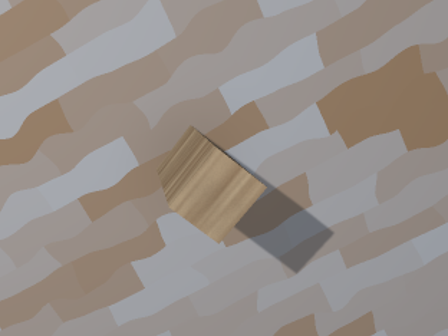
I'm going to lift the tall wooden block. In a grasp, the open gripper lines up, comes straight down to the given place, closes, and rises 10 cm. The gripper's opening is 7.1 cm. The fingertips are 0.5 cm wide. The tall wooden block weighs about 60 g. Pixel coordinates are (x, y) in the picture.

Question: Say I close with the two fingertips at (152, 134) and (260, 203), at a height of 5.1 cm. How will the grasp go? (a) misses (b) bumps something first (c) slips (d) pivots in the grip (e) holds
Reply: e
